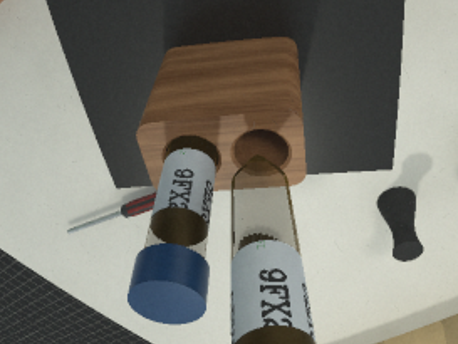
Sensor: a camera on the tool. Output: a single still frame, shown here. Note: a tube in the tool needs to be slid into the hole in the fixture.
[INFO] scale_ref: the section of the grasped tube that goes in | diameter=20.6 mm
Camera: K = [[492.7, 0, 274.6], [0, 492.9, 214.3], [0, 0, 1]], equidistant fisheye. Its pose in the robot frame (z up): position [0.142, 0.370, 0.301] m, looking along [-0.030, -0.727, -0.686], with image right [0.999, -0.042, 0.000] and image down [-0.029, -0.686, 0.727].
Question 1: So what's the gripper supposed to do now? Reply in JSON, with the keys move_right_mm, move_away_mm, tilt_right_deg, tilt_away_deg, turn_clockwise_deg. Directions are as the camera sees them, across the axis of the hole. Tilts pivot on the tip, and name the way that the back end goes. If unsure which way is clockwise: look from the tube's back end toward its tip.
{"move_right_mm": 1.3, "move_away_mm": -0.2, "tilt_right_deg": -4, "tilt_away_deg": 10, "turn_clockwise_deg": 0}
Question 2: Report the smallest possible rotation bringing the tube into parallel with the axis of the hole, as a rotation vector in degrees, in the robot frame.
[10, -5, 0]
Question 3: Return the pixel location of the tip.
(257, 160)
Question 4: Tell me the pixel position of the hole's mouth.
(261, 153)
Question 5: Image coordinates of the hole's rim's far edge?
(260, 174)
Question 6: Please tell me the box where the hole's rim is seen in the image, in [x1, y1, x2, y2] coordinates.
[233, 131, 288, 174]
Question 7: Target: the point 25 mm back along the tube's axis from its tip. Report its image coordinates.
(260, 196)
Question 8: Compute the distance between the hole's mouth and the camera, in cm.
19.4 cm
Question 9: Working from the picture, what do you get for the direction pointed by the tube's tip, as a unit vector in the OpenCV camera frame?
[-0.07, -0.59, 0.80]
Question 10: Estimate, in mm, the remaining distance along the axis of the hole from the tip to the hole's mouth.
4 mm
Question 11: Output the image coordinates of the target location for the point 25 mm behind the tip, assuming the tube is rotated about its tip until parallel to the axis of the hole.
(255, 206)
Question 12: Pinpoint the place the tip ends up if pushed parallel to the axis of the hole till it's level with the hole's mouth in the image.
(257, 153)
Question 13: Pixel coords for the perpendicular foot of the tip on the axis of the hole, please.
(260, 160)
